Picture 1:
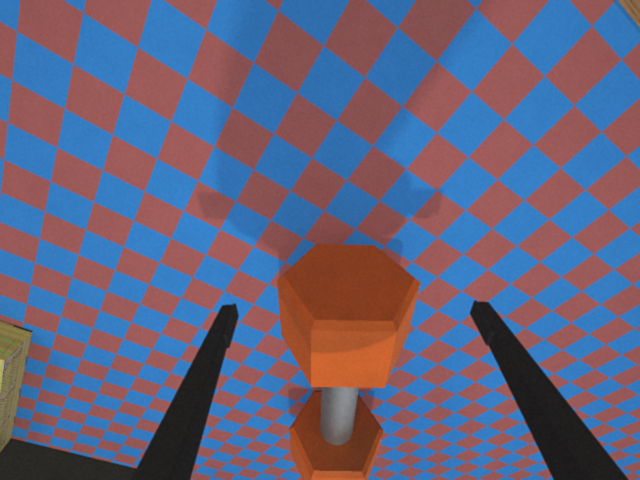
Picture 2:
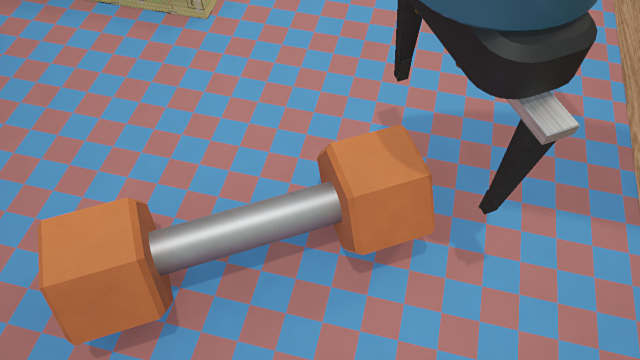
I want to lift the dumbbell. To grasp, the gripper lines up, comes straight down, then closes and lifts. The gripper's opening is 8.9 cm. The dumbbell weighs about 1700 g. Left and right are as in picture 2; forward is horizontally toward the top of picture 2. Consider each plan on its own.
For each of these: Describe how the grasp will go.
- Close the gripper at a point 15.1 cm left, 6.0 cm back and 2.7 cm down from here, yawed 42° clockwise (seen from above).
It slips out of the fingers as they lift.
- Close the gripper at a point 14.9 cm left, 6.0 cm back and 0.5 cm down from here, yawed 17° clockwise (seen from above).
It slips out of the fingers as they lift.
